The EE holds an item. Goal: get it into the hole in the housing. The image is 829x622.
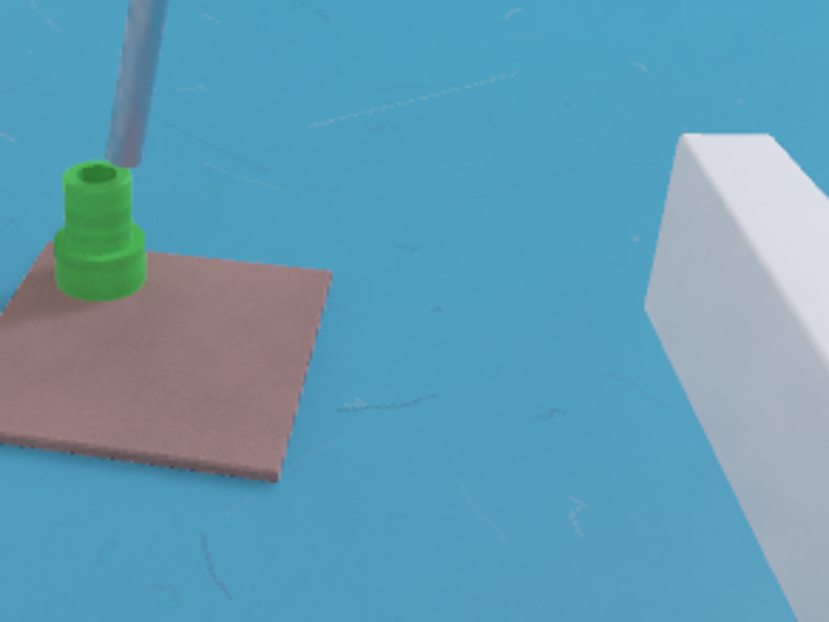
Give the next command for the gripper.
Tilt the item's tail end 9.5° to the left and 5.6° away from the viewer, pivoting on its tip. Move the item 4.5 mm to the left and 2.3 mm away from the viewer. Then slide it straight in.
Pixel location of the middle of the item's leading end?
x=123, y=158
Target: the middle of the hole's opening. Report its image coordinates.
x=96, y=174
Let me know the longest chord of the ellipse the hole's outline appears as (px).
41
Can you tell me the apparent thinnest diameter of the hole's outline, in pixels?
18
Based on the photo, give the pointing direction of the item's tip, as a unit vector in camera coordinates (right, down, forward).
[-0.15, 0.87, 0.46]
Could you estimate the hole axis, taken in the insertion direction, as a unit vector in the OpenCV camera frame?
[0.02, 0.92, 0.39]
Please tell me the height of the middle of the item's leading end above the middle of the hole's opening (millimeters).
3.8
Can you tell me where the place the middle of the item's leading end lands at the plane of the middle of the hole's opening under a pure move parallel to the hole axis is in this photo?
x=124, y=179
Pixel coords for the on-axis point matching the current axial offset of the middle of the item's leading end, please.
x=96, y=153
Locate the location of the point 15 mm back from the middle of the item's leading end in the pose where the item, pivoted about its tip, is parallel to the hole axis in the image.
x=120, y=73
